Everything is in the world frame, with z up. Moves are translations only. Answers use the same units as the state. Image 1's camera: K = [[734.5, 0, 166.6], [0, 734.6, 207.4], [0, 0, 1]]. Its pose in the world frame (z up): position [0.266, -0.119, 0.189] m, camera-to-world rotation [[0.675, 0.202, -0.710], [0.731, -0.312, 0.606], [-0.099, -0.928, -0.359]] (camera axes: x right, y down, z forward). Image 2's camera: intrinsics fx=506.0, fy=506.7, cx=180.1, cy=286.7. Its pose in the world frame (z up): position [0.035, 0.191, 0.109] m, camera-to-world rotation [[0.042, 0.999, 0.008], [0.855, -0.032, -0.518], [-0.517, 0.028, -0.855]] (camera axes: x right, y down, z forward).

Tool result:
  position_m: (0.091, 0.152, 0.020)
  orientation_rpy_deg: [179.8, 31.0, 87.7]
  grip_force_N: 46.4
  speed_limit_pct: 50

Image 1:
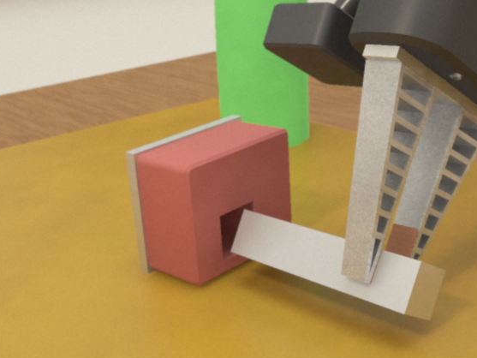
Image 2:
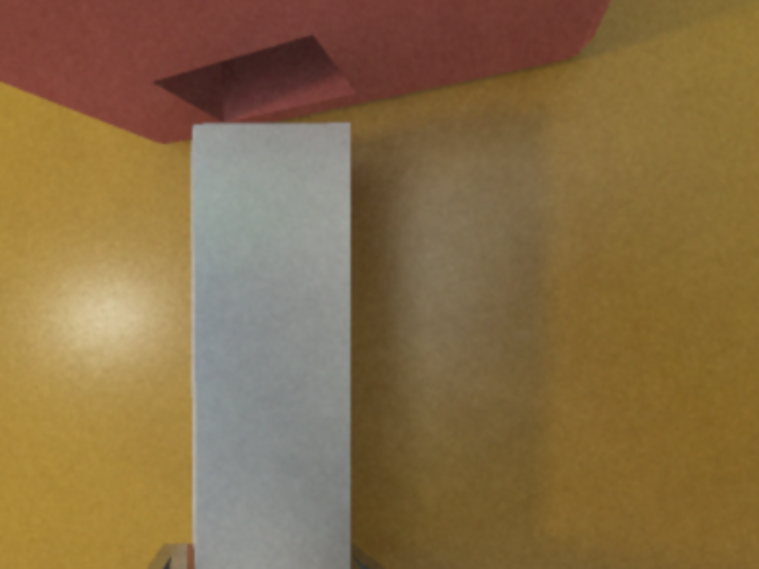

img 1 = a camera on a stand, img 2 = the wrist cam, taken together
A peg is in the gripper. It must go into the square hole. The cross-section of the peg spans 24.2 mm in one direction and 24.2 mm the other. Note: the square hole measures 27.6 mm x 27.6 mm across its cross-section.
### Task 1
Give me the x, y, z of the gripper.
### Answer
(0.091, 0.152, 0.020)
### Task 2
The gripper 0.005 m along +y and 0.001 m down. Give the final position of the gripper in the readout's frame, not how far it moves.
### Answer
(0.091, 0.157, 0.019)
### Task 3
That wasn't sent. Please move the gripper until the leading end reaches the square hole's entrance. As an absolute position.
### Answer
(0.081, 0.152, 0.020)
